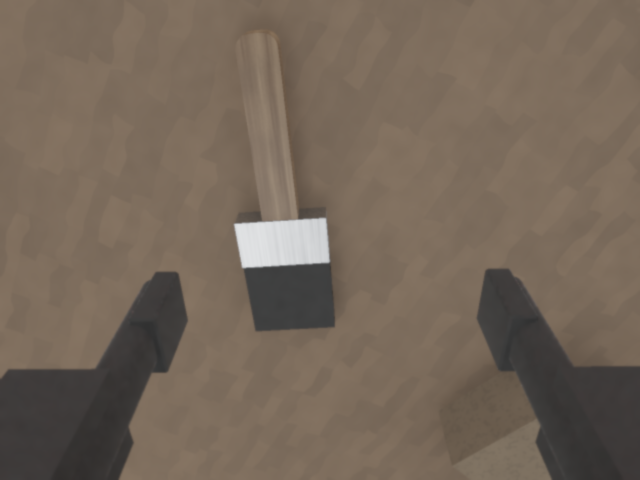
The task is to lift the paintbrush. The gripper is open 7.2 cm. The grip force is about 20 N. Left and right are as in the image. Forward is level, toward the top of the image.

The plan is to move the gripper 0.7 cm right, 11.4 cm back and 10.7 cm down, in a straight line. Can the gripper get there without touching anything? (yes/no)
yes
